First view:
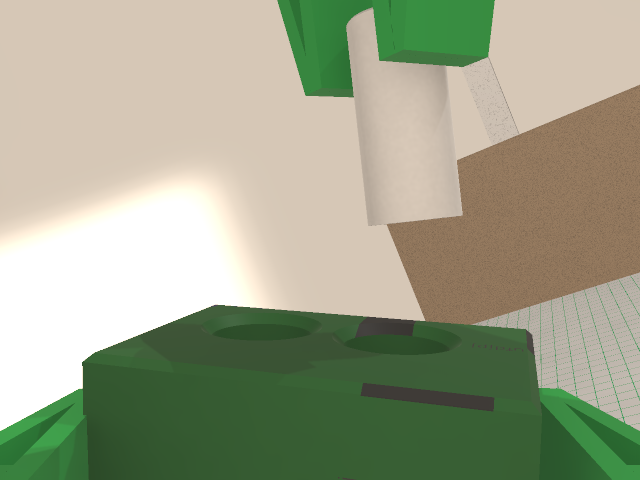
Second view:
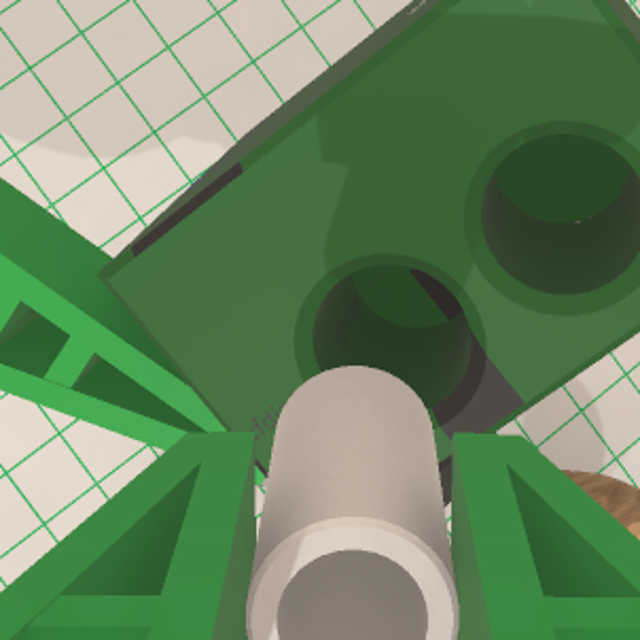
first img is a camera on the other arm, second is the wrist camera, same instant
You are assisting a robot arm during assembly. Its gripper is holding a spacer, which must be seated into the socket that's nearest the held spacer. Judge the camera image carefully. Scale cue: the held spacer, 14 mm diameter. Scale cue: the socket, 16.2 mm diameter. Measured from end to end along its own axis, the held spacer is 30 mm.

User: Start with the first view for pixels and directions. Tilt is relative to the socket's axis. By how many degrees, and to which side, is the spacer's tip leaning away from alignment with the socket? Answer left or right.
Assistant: 8 degrees, right

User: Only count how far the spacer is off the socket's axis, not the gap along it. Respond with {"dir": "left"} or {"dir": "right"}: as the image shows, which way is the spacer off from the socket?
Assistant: {"dir": "right"}

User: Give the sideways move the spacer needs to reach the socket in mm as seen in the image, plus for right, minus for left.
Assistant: -2 mm

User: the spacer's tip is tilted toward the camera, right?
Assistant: yes

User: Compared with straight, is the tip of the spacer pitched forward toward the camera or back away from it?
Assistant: The tip is pitched forward toward the camera.

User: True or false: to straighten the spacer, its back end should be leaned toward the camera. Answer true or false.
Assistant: true

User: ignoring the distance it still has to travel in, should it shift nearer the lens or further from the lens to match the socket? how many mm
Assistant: nearer the lens, 1 mm

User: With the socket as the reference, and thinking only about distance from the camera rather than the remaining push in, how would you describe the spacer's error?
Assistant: Further from the camera than the target
